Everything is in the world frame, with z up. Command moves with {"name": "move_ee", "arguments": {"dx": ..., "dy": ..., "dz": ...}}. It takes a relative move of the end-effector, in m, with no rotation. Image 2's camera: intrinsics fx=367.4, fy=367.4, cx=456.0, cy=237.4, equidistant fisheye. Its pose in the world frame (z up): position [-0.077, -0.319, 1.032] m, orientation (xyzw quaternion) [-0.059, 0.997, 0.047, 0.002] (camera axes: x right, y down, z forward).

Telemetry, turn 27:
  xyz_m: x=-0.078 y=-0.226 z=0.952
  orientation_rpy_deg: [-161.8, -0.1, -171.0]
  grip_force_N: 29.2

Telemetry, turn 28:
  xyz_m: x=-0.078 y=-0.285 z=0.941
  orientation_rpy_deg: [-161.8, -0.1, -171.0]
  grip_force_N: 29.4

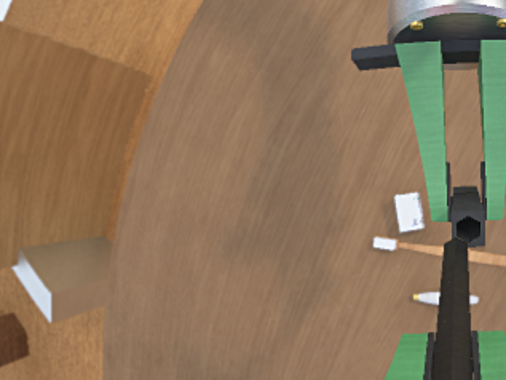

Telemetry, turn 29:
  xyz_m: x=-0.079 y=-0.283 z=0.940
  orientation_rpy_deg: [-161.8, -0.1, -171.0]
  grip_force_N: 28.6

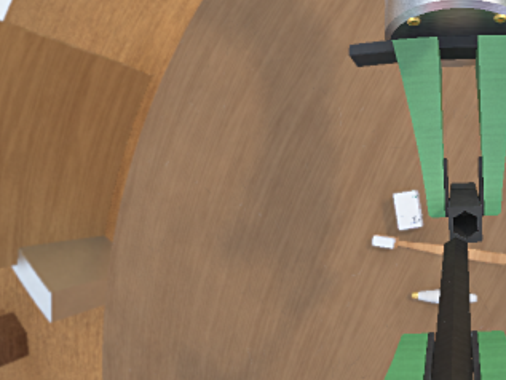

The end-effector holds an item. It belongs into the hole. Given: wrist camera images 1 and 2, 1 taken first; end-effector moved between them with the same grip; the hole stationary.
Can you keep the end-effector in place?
{"name": "move_ee", "arguments": {"dx": 0.000, "dy": 0.000, "dz": 0.000}}
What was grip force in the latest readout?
28.6 N
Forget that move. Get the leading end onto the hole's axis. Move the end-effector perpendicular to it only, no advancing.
{"name": "move_ee", "arguments": {"dx": -0.002, "dy": -0.010, "dz": 0.002}}
